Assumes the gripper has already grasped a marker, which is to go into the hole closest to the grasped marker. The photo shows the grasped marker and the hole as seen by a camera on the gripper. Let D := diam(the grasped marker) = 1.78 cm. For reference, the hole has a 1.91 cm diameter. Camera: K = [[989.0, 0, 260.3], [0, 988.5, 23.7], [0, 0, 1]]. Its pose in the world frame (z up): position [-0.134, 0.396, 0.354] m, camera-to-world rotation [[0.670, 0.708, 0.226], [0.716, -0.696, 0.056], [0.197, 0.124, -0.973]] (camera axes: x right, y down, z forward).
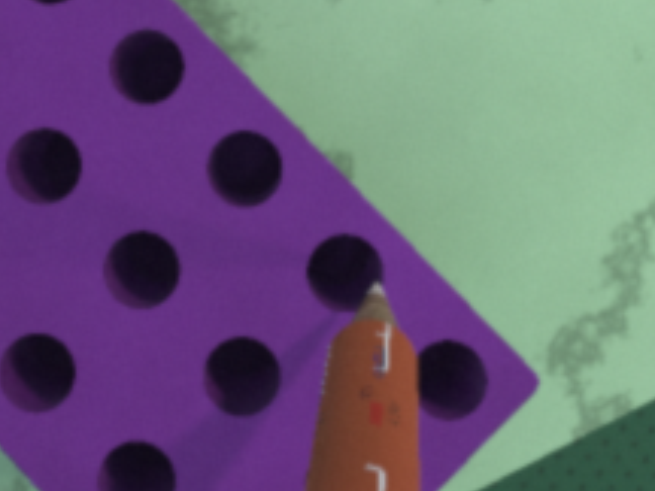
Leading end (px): [377, 286]
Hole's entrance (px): [345, 273]
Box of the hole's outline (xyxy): [306, 234, 383, 312]
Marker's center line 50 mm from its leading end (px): [369, 395]
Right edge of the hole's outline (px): [384, 273]
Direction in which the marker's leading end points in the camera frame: [0.14, -0.14, 0.98]
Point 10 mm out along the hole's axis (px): [348, 279]
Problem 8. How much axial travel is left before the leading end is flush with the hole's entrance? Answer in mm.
Hard to tell from nearly end-on: probably 0 to 18 mm. A look from the side would settle it.
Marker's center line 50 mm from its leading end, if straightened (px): [404, 332]
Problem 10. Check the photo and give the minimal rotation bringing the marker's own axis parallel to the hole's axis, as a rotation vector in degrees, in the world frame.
[-14, -5, -5]
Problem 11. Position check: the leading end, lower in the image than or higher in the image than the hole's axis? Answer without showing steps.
Lower
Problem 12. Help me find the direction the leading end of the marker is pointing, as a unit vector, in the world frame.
[0.22, 0.26, -0.94]
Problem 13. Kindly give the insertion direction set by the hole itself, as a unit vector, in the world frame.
[0.30, 0.00, -0.95]
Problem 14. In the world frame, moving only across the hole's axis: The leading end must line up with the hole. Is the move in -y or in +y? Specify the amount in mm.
-y, 3.7 mm
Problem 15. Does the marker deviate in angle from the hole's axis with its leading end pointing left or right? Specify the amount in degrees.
Right, 7 deg
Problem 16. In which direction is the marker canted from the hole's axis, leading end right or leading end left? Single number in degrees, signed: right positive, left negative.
7
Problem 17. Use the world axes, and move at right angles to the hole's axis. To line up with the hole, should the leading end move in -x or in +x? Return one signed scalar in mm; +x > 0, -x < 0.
-5.6
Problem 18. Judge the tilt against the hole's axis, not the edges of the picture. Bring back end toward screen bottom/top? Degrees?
Toward screen top, 14°
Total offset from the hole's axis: 7.0 mm
